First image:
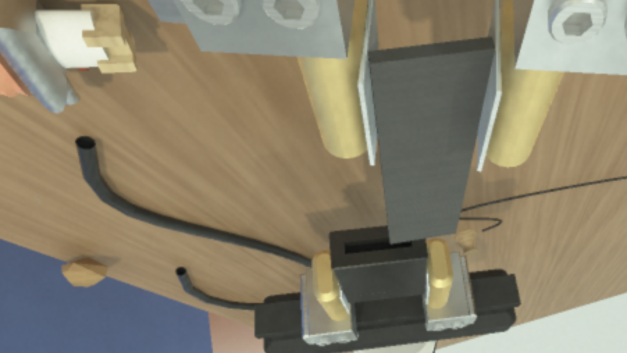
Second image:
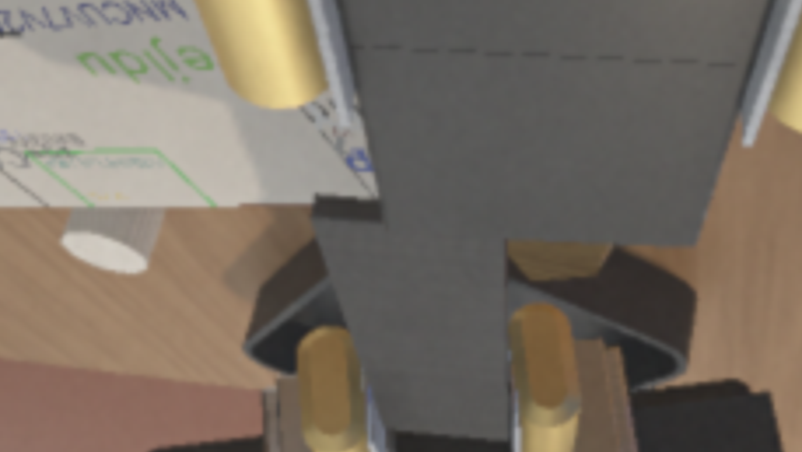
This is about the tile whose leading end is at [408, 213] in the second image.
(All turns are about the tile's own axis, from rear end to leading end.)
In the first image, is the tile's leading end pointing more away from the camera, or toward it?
away

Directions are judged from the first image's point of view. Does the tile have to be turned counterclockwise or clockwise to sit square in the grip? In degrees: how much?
clockwise, 13.0 degrees
